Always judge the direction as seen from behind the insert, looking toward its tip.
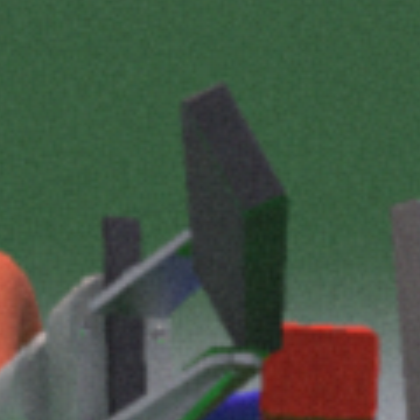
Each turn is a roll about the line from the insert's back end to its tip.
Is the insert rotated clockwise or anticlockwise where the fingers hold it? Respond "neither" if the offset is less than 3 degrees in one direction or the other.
clockwise
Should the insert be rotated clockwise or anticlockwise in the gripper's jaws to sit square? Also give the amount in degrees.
anticlockwise, 24 degrees
